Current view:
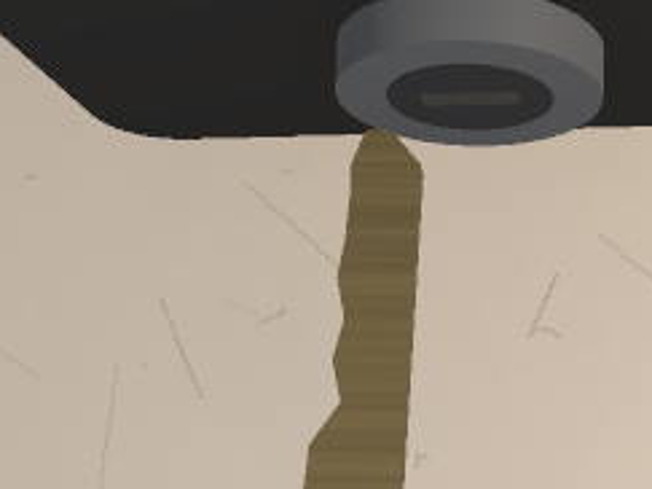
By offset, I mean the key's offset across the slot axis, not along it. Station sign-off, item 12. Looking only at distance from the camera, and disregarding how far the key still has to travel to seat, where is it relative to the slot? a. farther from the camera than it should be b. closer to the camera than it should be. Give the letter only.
a
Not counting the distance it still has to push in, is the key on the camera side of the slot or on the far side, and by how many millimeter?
On the far side, 4.5 mm.
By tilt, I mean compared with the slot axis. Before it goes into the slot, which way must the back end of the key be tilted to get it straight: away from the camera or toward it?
The back end must be tilted 11° away from the camera.
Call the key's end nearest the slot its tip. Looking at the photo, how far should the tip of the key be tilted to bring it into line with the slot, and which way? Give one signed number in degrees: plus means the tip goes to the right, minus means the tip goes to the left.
-2°
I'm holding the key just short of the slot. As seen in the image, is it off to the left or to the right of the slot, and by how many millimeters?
To the left, 6.9 mm
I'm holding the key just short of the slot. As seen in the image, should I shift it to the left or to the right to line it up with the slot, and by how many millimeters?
To the right, 6.9 mm
